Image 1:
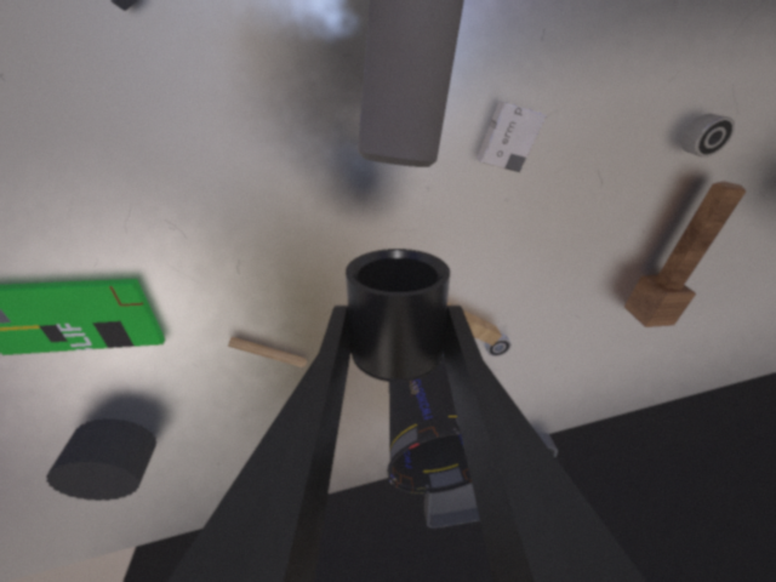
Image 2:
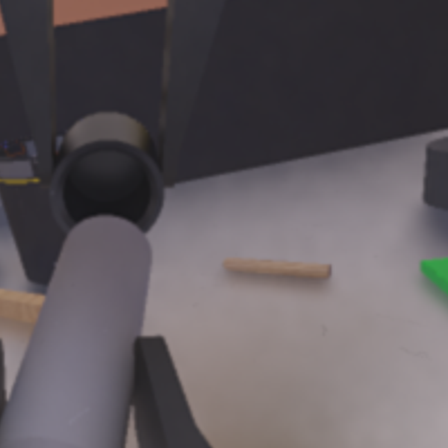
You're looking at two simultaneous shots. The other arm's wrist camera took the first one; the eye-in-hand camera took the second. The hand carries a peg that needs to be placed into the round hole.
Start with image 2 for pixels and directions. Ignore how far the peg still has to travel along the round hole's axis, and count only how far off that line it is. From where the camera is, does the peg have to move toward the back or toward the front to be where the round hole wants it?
front

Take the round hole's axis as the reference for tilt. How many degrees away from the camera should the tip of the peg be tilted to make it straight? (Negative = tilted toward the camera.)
6°

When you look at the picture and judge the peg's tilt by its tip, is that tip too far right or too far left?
The tip is too far right.

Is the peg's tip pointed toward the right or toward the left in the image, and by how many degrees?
Toward the right, 7°
